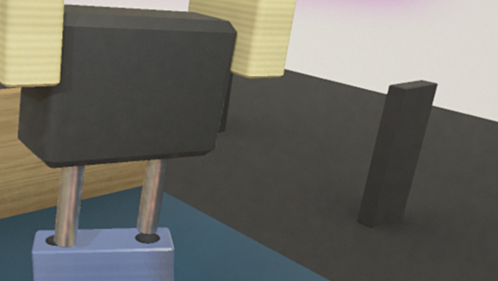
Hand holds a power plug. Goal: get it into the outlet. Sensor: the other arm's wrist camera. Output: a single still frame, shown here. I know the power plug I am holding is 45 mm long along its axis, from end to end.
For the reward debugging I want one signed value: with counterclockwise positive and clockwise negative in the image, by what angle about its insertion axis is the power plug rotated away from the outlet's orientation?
28°
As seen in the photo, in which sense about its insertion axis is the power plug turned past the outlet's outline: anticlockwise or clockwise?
anticlockwise
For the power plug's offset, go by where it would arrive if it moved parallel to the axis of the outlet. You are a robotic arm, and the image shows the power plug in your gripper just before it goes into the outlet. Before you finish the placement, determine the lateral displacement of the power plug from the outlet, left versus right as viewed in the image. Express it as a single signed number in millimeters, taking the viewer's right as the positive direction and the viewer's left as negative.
+1.0 mm
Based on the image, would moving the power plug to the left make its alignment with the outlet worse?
No
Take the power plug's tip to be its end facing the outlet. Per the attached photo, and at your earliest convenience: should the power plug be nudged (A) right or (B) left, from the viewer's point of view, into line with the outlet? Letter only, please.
B
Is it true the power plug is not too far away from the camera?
Yes
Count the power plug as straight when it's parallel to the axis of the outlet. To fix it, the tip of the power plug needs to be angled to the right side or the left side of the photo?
It needs to be angled to the right side.
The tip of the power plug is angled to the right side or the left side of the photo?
It is angled to the left side.
